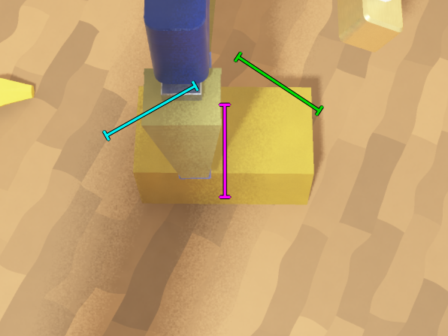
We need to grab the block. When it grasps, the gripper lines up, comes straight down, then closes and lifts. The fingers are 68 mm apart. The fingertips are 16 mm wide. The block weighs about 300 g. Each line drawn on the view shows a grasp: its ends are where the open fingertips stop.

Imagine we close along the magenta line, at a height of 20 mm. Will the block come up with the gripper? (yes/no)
yes
